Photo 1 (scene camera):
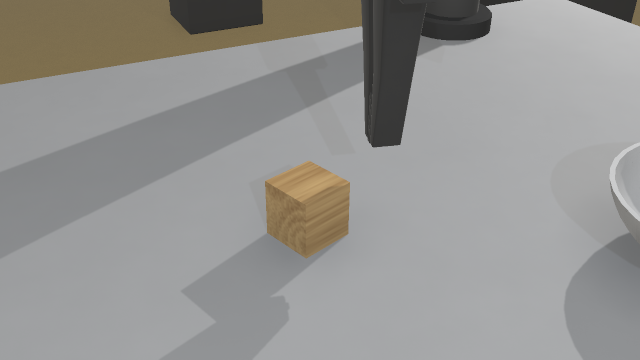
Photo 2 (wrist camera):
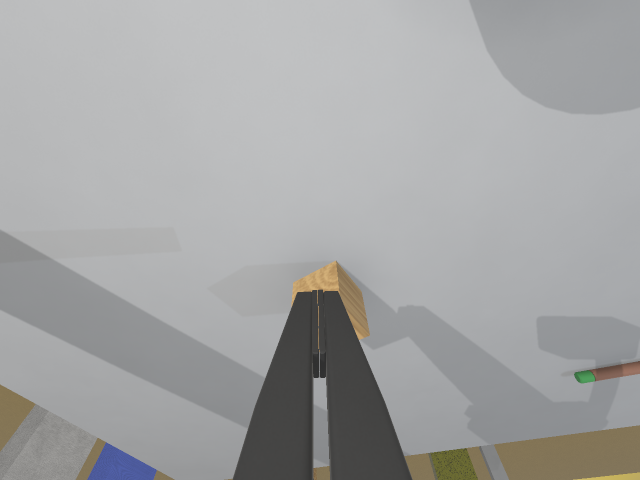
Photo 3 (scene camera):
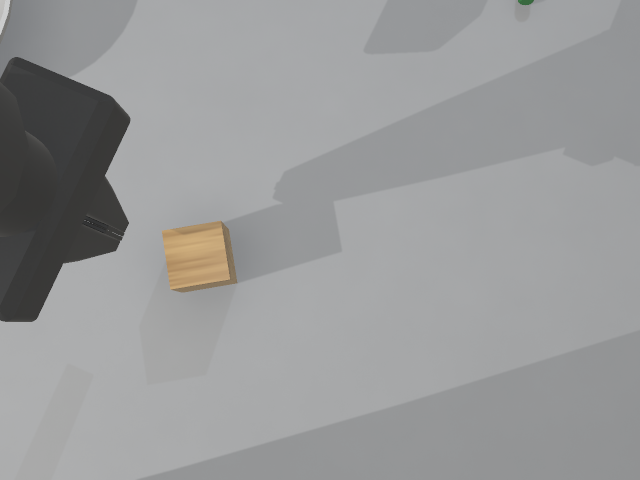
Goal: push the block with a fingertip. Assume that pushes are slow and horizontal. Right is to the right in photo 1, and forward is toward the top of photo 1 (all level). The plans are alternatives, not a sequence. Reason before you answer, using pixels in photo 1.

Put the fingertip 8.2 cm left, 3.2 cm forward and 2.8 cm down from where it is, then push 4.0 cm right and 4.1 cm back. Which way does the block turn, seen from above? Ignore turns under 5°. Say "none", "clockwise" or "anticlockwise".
Center of mass: (307, 208)
Path: (249, 155) to (310, 189)
Looking along the push, its line passes 0.6 cm left of the center of mass.
Pushing on the left turns it clockwise.
Answer: clockwise

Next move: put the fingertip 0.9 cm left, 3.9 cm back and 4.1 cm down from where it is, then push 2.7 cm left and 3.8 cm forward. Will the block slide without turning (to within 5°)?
Center of mass: (307, 208)
Path: (368, 237) to (320, 200)
Looking along the push, its line passes 1.5 cm right of the center of mass.
Pushing on the right turns it counterclockwise.
Answer: No.

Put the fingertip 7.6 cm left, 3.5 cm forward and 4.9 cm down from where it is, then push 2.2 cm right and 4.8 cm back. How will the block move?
Center of mass: (307, 208)
Path: (261, 180) to (290, 221)
Looking along the push, its line passes 0.8 cm right of the center of mass.
Pushing on the right turns it counterclockwise.
Answer: It slides, and turns counterclockwise by about 25° (seen from above).

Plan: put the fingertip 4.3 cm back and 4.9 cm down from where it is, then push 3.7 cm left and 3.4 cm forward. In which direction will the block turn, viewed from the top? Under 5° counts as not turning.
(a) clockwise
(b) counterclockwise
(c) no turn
Center of mass: (307, 208)
Path: (382, 252) to (318, 218)
Looking along the push, its line passes 0.9 cm right of the center of mass.
Pushing on the right turns it counterclockwise.
Answer: b

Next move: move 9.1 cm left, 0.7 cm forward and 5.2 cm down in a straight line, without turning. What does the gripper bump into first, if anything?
Path of the gripper's tip: (382, 140) to (233, 207)
Height above the table: 5.6 cm to 0.4 cm
After 3.7 cm, a finger hits the block at (320, 166).
Answer: The block

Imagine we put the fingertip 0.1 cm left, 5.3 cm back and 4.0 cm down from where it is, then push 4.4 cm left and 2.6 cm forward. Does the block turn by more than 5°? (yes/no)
Center of mass: (307, 208)
Path: (384, 250) to (305, 223)
Looking along the push, its line passes 1.0 cm left of the center of mass.
Pushing on the left turns it clockwise.
Answer: yes

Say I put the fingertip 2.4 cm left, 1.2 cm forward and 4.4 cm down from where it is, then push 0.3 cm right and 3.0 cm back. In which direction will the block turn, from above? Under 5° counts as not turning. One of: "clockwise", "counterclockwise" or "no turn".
Center of mass: (307, 208)
Path: (339, 193) to (345, 219)
Looking along the push, its line passes 2.3 cm left of the center of mass.
Pushing on the left turns it clockwise.
Answer: clockwise
